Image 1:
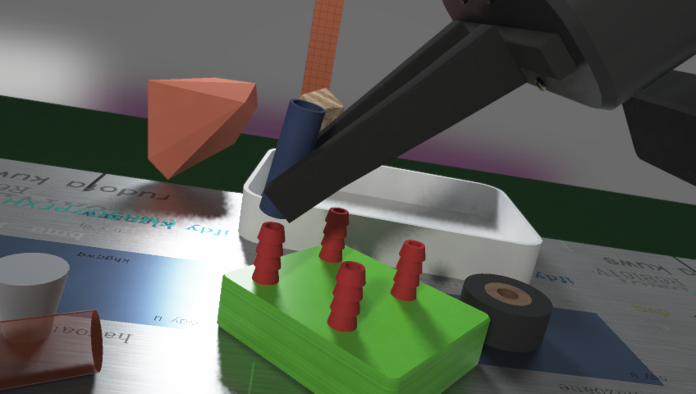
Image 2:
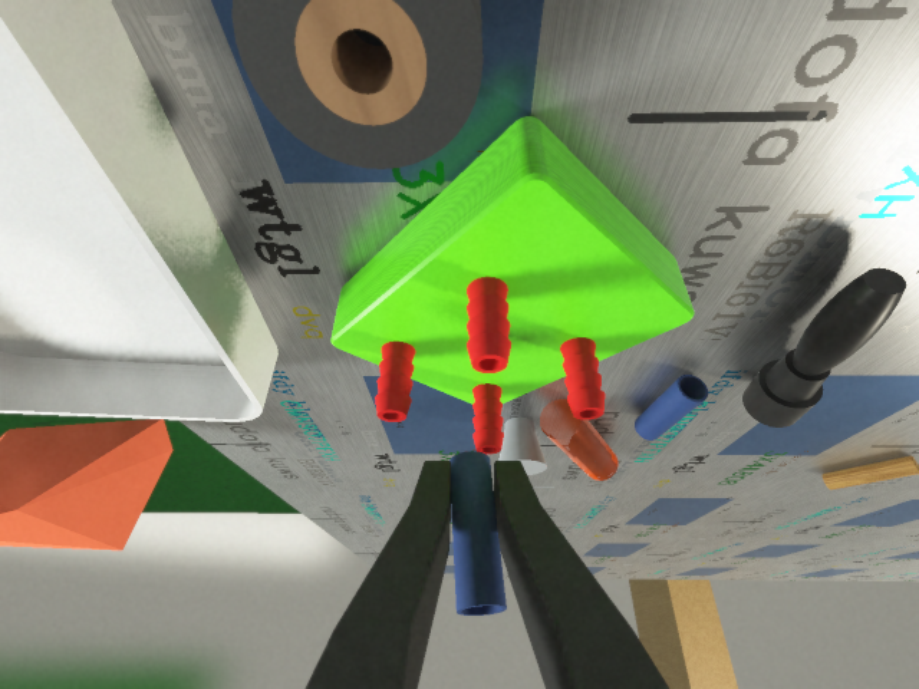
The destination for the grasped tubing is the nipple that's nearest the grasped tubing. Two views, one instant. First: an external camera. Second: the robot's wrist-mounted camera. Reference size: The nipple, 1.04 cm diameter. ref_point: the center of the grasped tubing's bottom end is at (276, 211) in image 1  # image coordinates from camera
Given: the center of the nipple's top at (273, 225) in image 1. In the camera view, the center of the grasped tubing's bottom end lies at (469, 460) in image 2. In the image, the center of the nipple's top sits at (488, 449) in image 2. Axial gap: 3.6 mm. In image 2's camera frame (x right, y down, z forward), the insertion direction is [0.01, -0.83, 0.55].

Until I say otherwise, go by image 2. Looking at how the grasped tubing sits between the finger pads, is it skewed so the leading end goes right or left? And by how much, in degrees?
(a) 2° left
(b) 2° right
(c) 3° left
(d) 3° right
c

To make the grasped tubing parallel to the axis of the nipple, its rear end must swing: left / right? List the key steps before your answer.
Leading end at (469, 460)
30 mm back along its center line: (477, 560)
If it were straight, that would be at (469, 563)
The difference has a component of 7.9 px right
At about 3.56 px/mm, that's 7.9 / 3.56 = 2.2 mm
Its rear end leans asin(2.2 / 30) = 4° that way, so its leading end points left
Answer: Left

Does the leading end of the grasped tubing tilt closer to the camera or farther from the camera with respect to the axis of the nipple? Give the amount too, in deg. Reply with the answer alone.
Farther, 7°

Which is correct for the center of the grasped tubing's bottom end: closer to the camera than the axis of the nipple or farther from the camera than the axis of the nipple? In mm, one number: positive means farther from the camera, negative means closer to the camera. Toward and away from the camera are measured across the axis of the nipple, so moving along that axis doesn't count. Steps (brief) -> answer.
Image 2: leading end at (469, 460), nipple at (488, 449)
Image 1: leading end at (276, 211), nipple at (273, 225)
Let g be the gap along the axis, d the offset away from image 2's camera, and s the offset to the right in image 2
s ≈ -6.3 mm
In image 2 it looks 3.2 mm out along the axis: 0.94 g + 0.35 d + 0.01 s = 3.2
In image 1 it looks 0.2 mm across the axis (right is positive): -1.0 d + 0.02 s = 0.2
Solving: g = 3.6 mm, d = -0.3 mm
Answer: -0.3

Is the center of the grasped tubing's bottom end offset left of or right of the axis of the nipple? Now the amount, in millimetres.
Left, 6.3 mm

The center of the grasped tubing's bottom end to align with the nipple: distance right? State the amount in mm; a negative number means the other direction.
6.3

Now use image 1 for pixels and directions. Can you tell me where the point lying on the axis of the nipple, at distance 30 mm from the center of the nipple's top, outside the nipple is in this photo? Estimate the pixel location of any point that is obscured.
(285, 147)

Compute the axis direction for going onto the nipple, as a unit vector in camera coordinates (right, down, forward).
[-0.17, 0.94, 0.29]

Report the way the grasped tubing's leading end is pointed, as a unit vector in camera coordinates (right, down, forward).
[-0.31, 0.89, 0.34]

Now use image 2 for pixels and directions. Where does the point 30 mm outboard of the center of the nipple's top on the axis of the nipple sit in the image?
(491, 550)

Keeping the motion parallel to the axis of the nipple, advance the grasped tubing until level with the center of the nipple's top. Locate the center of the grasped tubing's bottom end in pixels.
(469, 449)

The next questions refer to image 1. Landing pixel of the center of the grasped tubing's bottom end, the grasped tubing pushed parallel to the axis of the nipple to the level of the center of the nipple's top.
(274, 219)
